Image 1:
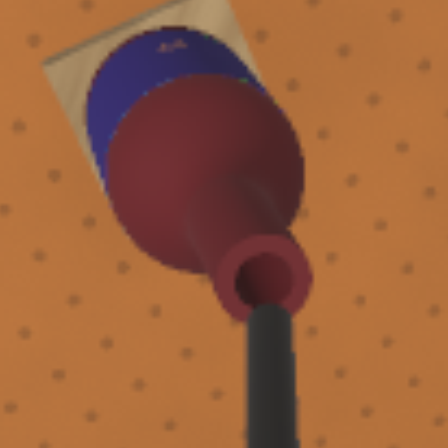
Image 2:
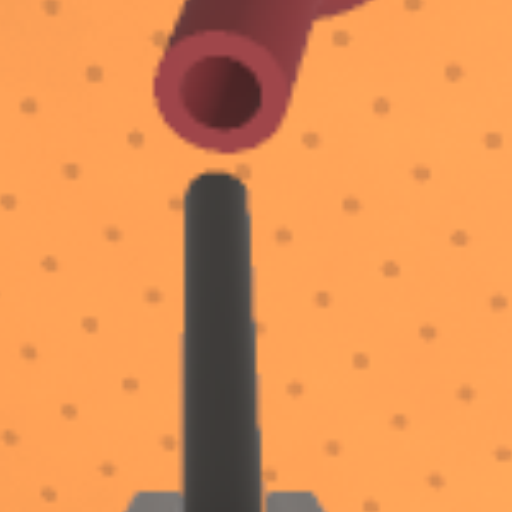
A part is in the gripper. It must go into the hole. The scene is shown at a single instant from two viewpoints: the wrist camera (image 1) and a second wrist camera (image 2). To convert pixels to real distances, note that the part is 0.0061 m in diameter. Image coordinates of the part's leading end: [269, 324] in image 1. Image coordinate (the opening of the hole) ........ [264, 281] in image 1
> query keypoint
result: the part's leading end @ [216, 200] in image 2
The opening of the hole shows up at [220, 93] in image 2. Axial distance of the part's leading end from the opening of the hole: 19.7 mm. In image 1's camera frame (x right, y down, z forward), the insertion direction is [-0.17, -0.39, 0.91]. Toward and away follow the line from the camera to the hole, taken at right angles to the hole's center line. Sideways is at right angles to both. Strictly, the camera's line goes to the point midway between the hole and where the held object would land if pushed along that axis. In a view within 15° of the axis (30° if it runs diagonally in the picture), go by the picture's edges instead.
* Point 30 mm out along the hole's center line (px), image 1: [307, 359]
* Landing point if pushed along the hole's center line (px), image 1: [244, 275]
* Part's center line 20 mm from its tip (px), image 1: [271, 395]

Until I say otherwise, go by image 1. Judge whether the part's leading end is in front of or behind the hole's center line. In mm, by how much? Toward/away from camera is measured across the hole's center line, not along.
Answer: 2.2 mm in front

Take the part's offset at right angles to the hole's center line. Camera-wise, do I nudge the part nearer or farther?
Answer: farther

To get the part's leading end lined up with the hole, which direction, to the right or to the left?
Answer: Right

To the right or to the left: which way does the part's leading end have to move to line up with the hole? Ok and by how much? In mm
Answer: 2.1 mm right
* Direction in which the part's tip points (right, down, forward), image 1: [0.00, -0.46, 0.89]
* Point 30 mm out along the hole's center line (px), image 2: [166, 244]
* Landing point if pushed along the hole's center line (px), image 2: [248, 103]
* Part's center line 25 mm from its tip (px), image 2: [219, 328]

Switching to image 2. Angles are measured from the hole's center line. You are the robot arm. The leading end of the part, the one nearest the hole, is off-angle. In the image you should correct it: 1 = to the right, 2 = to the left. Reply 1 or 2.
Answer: 1
